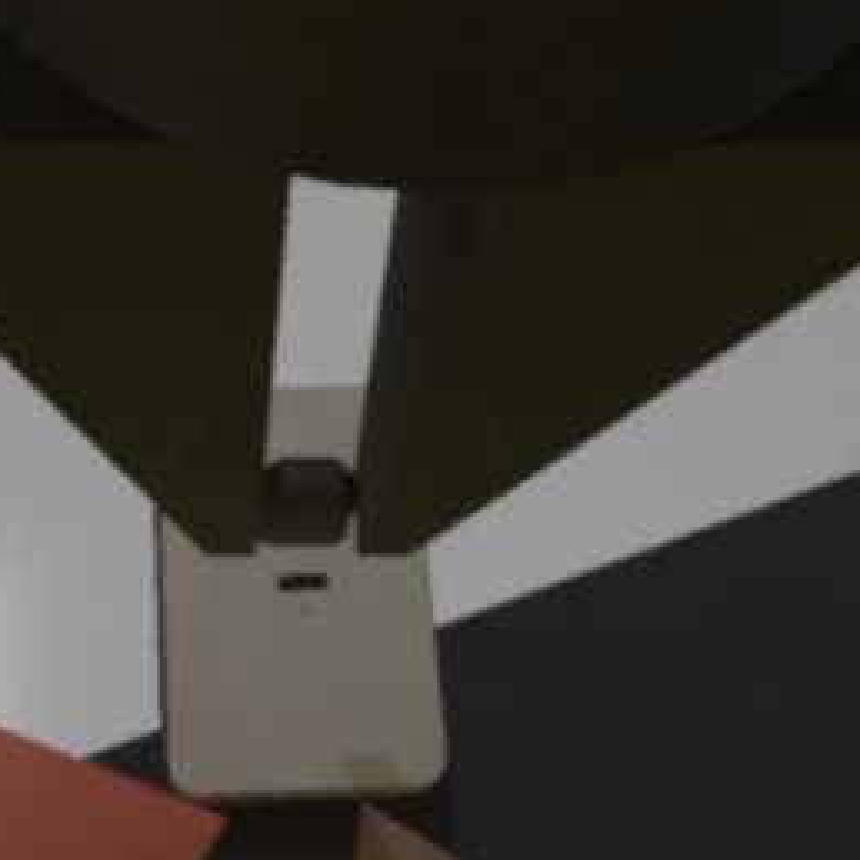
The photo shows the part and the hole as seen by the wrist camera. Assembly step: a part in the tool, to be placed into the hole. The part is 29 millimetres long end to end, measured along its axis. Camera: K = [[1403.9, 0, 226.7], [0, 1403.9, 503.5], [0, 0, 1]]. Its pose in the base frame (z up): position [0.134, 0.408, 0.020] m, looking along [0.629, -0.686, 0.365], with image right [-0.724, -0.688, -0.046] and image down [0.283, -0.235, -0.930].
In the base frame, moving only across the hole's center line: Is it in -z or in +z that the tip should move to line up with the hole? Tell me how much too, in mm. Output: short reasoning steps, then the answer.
Move right ≈ 1.6 mm, along [-0.71, -0.67, -0.20]
Move away from the camera ≈ 3.0 mm, along [-0.15, -0.14, 0.98]
z: 1.6 × -0.2 + 3.0 × 0.98 = 2.6 mm
Answer: +z, 2.6 mm

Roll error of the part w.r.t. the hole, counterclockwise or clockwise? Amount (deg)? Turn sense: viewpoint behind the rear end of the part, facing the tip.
Clockwise, 3°

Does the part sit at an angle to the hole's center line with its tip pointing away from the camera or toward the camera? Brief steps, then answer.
If it were straight, the part would be seen about 20° from end-on
It's seen about 18° from end-on
Its rear end leans 20 - 18 = 2° toward the camera, so its tip points away from the camera
Answer: Away

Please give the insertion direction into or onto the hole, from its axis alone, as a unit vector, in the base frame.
[0.69, -0.72, 0.00]

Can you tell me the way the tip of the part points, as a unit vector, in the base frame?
[0.69, -0.73, 0.04]
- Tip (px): (298, 541)
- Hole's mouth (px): (302, 582)
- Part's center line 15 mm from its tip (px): (303, 508)
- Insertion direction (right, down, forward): [0.00, 0.37, 0.93]
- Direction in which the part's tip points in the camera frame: [0.00, 0.33, 0.94]
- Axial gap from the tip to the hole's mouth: 27.0 mm
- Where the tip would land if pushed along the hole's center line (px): (290, 597)
